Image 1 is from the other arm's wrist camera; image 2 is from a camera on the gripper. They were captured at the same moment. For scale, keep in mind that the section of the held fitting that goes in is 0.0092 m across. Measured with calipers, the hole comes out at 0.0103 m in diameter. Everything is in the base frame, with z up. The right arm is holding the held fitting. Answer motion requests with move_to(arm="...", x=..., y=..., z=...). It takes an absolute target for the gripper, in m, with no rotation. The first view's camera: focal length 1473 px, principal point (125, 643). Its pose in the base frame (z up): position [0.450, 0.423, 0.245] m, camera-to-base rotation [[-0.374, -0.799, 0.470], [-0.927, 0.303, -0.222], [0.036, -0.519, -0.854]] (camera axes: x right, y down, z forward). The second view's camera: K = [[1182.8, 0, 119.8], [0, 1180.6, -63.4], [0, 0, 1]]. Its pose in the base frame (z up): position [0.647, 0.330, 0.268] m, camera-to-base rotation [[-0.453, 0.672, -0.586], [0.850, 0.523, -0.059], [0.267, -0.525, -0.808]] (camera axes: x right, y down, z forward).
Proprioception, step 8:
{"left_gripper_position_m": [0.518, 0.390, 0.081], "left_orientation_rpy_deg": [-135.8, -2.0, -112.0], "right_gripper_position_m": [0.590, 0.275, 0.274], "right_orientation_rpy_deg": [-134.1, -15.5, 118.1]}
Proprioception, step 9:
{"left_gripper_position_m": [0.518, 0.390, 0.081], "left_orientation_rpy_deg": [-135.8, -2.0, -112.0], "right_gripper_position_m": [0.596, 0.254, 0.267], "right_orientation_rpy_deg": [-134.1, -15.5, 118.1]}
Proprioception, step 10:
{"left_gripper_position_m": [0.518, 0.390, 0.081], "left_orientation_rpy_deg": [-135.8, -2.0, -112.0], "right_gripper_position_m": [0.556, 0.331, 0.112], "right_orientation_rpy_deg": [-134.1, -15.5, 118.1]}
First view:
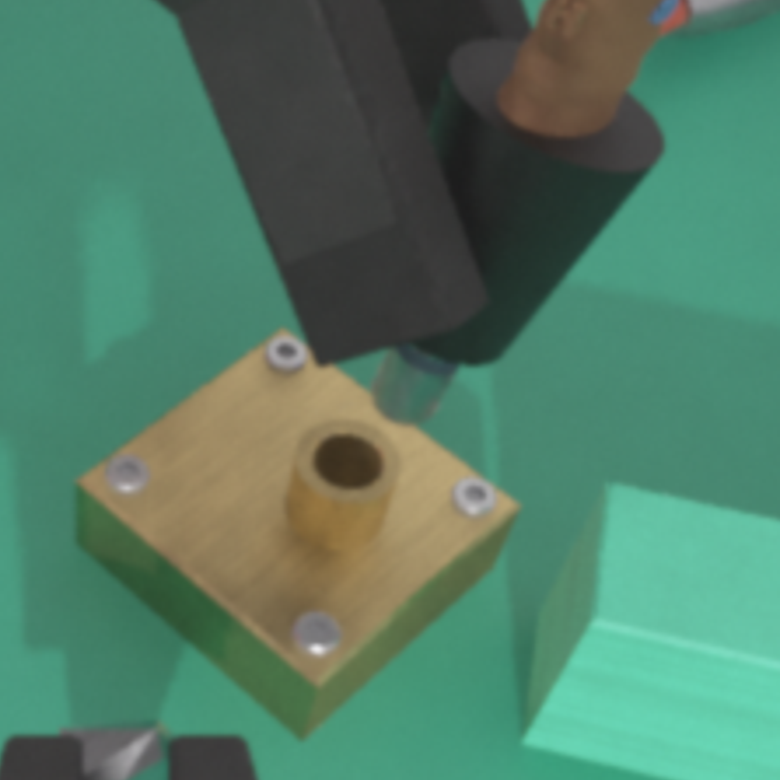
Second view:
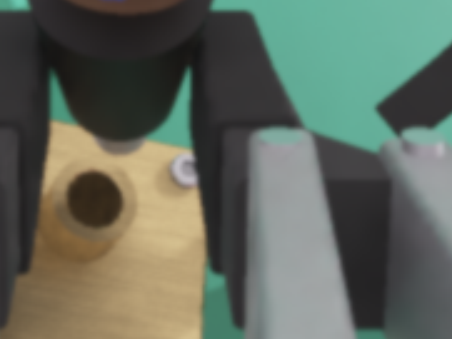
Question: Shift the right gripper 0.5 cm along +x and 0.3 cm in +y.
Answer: move_to(arm="right", x=0.561, y=0.334, z=0.112)

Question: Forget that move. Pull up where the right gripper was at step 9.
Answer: [0.596, 0.254, 0.267]

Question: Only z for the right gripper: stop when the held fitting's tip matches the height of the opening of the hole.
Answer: move_to(arm="right", x=0.556, y=0.331, z=0.096)
